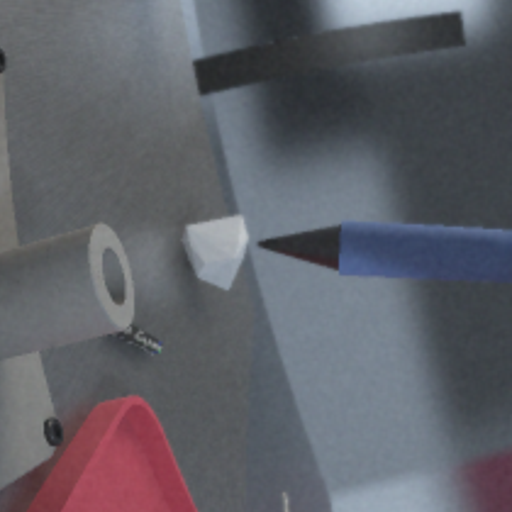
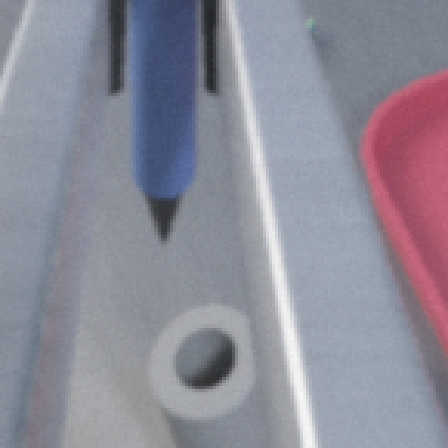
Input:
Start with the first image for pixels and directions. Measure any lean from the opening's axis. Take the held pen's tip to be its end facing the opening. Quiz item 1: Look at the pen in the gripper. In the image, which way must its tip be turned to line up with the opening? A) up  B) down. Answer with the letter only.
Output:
B
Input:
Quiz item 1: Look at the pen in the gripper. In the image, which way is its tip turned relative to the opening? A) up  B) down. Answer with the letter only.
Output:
A
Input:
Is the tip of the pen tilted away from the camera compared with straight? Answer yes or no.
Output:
yes
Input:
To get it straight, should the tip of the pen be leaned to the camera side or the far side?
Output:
Lean it 2° to the camera side.
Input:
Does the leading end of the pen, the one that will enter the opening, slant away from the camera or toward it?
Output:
away
